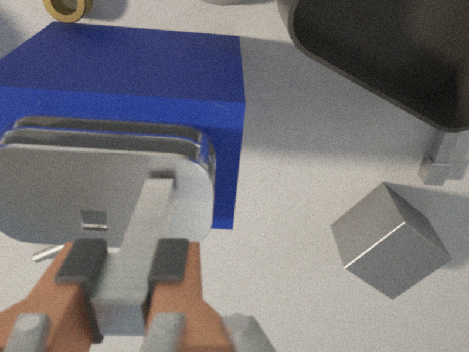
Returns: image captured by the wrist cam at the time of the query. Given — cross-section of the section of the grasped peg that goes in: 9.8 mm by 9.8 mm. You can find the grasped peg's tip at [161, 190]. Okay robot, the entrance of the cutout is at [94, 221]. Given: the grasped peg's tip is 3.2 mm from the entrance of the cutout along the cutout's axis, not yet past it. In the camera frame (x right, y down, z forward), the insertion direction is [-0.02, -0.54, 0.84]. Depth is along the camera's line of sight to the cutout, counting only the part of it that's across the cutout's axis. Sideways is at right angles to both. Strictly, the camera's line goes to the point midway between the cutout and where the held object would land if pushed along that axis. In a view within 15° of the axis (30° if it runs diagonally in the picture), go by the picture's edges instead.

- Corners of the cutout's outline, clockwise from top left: [79, 210], [106, 211], [108, 231], [82, 230]
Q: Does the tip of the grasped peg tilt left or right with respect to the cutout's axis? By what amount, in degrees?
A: 3° right
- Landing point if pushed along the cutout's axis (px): [162, 185]
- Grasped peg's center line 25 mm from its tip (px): [147, 234]
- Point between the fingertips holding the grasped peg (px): [136, 270]
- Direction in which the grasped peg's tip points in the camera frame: [0.02, -0.53, 0.85]
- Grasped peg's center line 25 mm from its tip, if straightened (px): [151, 235]
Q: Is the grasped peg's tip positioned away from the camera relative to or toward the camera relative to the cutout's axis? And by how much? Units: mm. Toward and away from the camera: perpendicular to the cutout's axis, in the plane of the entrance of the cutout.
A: 25.9 mm toward
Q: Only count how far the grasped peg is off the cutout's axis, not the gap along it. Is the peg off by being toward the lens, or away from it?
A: Toward the lens, 25.9 mm.
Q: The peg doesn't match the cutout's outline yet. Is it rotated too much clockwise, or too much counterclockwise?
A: It's rotated too much counterclockwise.
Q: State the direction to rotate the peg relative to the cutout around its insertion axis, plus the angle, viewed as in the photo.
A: clockwise, 5°
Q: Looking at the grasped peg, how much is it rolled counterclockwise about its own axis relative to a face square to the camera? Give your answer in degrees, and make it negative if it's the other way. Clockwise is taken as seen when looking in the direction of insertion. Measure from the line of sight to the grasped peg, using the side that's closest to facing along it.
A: 20
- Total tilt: 3°
